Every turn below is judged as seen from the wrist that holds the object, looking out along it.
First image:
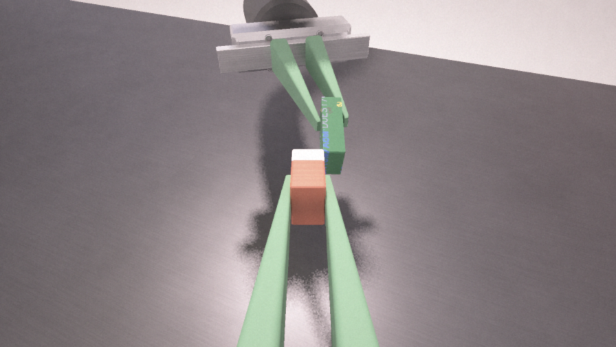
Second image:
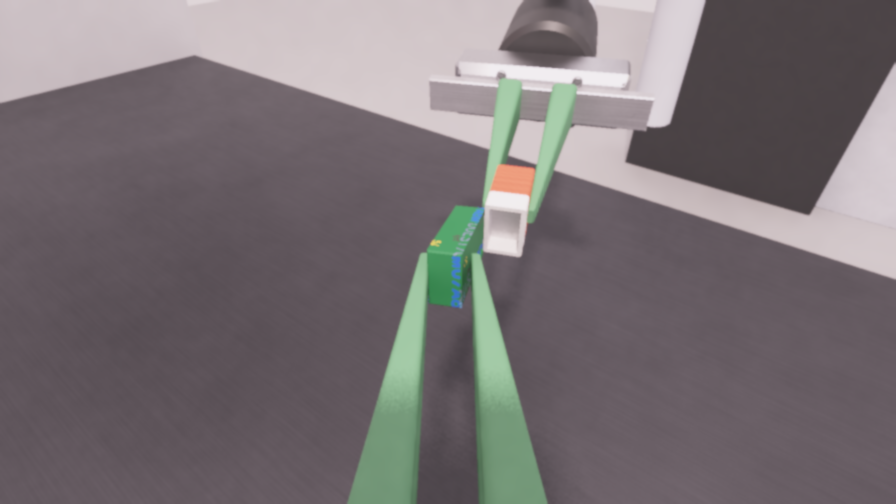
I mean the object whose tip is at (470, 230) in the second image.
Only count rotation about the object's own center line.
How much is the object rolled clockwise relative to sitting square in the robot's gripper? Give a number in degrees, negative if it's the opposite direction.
0
